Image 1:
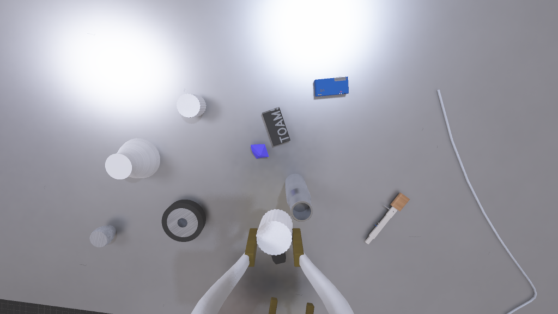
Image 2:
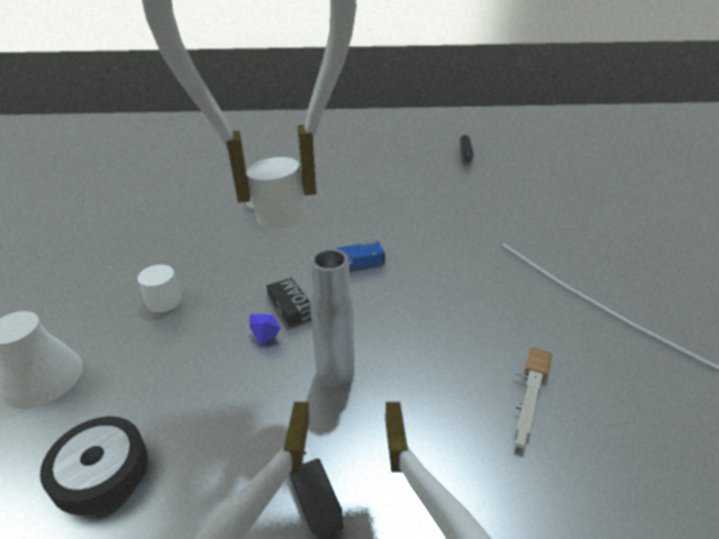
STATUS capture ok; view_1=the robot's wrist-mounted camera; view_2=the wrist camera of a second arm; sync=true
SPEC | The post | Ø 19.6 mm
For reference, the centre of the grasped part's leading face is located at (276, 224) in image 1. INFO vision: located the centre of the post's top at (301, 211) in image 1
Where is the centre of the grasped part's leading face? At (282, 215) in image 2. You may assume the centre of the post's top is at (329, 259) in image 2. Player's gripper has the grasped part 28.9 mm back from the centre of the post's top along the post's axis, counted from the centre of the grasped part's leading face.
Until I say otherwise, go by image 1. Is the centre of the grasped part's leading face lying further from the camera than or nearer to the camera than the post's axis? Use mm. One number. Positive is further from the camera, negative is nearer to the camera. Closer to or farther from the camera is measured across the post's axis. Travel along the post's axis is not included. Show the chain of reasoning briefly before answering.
Image 1: leading end at (276, 224), post at (301, 211)
Image 2: leading end at (282, 215), post at (329, 259)
Let g be the gap along the axis, d the offset away from image 1's camera, and s the offset to the right in image 1
s ≈ -21.7 mm
In image 1 it looks 5.1 mm out along the axis: 0.38 g + 0.92 d + 0.11 s = 5.1
In image 2 it looks 22.4 mm out along the axis: 0.8 g - 0.58 d + 0.14 s = 22.4
Solving: g = 29.0 mm, d = -3.8 mm
Answer: -3.8

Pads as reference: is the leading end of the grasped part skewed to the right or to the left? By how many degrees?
Right, 4°

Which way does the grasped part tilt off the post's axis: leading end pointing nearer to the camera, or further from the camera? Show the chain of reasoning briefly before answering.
Leading end at (276, 224)
20 mm back along its center line: (274, 235)
If it were straight, that would be at (276, 236)
The difference has a component of 1.6 px nearer to the camera
At about 1.34 px/mm, that's 1.6 / 1.34 = 1.2 mm
Its back end leans asin(1.2 / 20) = 3° that way, so its leading end points further from the camera
Answer: Further

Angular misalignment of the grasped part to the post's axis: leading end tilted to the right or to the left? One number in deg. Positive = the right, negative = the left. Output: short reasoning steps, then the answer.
Leading end at (276, 224)
20 mm back along its center line: (274, 235)
If it were straight, that would be at (276, 236)
The difference has a component of 2.0 px to the left
At about 1.44 px/mm, that's 2.0 / 1.44 = 1.4 mm
Its back end leans asin(1.4 / 20) = 4° that way, so its leading end points to the right
Answer: 4
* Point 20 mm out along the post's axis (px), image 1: (304, 221)
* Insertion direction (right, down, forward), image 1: [-0.01, -0.18, 0.98]
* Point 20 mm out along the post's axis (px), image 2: (328, 227)
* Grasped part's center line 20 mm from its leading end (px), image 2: (274, 177)
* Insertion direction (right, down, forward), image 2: [0.01, 0.79, 0.61]
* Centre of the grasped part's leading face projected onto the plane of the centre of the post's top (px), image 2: (287, 262)
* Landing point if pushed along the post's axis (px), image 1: (276, 210)

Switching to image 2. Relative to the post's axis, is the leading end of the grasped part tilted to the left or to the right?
Right

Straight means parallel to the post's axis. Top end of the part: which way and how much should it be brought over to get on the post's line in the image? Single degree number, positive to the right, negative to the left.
4°

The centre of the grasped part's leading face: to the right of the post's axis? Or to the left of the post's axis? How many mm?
Left, 22.1 mm
